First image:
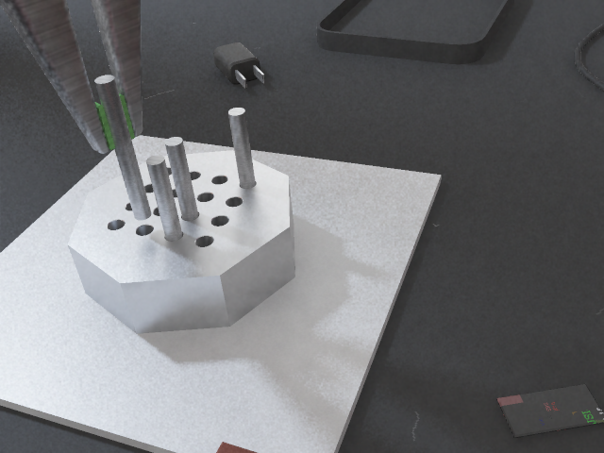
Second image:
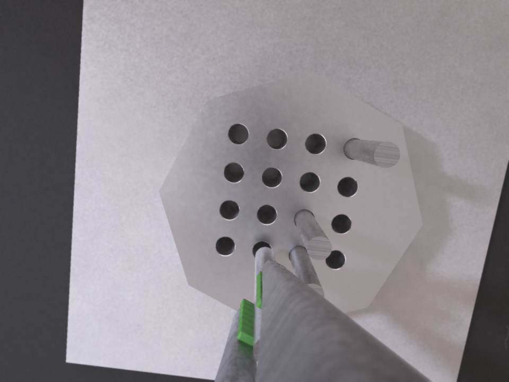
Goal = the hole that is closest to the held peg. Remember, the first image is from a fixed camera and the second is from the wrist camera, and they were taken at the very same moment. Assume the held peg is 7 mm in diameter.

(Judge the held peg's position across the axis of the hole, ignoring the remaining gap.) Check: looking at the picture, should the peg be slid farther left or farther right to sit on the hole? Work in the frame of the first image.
Farther left
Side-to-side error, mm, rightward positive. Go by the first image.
1.0 mm
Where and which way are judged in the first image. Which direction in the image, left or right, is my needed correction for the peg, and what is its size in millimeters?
Left, 1.0 mm
